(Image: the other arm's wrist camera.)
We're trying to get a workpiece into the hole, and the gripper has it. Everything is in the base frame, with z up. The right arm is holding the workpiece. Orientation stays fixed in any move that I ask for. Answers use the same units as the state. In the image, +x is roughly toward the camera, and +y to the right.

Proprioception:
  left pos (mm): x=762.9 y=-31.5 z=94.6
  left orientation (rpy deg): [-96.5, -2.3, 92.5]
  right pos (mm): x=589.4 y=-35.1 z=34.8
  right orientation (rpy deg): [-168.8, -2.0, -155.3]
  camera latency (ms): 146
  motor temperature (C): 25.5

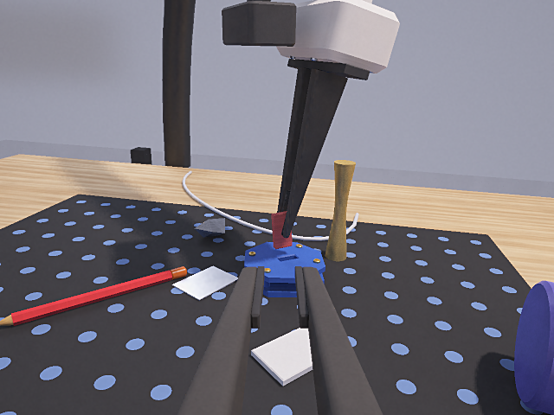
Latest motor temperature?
25.5 C
